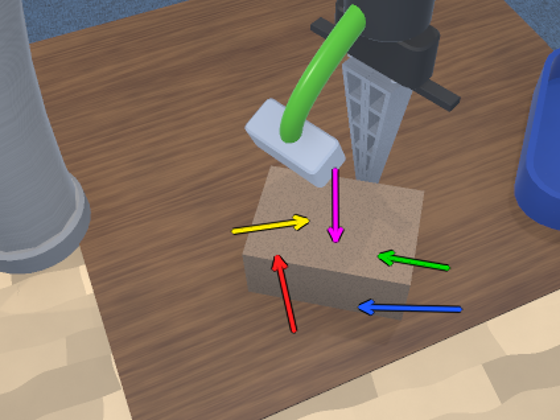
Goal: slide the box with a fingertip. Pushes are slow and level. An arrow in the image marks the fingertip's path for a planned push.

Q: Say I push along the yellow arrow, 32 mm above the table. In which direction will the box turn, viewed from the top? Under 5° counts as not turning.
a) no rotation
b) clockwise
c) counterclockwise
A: b
